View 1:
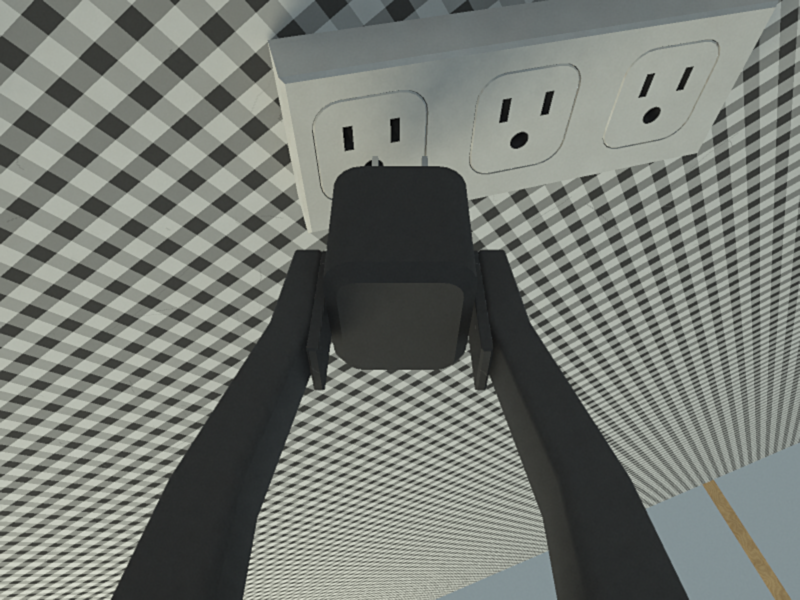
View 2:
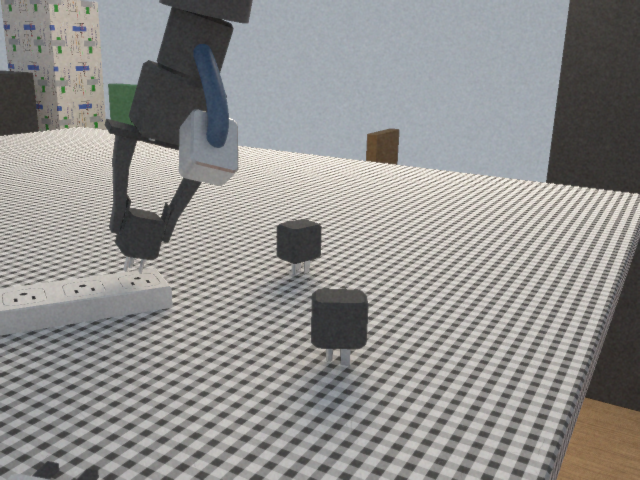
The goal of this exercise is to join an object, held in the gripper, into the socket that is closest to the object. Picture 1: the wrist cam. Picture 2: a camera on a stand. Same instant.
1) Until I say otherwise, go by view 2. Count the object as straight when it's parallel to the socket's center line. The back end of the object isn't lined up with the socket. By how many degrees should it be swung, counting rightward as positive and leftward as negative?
-16°

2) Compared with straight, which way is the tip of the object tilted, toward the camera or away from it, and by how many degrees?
Toward the camera, 3°

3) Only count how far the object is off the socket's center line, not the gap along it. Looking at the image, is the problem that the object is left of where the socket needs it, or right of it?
It's left of it.

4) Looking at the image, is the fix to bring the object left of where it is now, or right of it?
The fix is to bring it right.

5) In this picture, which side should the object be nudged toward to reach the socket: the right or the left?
It should be nudged toward the right.

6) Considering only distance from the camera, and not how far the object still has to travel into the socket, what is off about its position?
It is too far from the camera

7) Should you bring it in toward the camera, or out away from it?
In toward the camera
